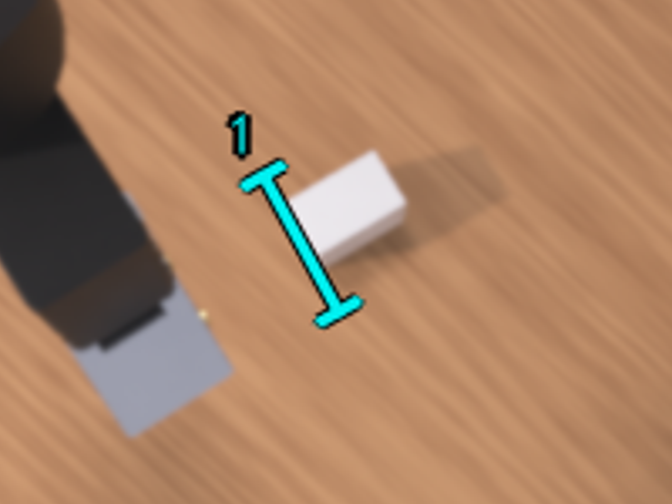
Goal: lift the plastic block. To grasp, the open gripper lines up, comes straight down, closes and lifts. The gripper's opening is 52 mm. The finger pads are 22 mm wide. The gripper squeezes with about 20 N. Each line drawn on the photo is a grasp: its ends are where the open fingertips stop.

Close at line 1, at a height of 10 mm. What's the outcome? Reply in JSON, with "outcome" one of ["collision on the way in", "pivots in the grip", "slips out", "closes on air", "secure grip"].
{"outcome": "secure grip"}
